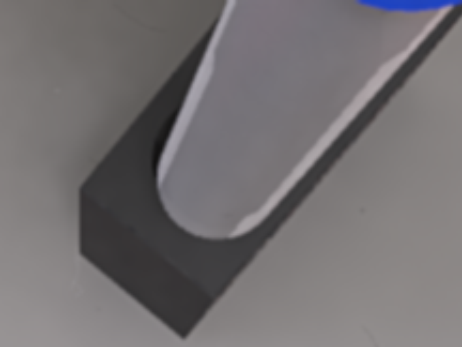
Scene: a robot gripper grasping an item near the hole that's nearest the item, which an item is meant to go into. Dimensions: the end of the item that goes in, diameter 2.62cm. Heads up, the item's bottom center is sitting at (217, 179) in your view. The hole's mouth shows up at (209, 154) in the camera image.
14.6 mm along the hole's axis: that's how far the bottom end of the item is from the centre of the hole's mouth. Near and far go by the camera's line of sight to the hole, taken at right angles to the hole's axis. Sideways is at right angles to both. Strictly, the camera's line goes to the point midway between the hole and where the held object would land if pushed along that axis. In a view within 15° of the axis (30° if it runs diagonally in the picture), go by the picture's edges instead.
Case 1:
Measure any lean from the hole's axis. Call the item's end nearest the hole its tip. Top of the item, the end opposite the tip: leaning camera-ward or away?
Away
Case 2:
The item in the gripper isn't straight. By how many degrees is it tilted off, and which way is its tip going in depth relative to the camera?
3°, tip toward the camera
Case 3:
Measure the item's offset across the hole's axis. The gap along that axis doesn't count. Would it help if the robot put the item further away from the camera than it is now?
Yes
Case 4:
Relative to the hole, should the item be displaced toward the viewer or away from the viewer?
Away from the viewer
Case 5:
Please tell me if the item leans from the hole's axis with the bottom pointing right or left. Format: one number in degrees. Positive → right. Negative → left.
-4
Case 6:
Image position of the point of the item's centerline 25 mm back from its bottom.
(253, 122)
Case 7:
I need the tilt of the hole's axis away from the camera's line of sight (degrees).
24
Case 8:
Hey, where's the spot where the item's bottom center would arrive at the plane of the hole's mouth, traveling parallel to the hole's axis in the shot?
(206, 203)
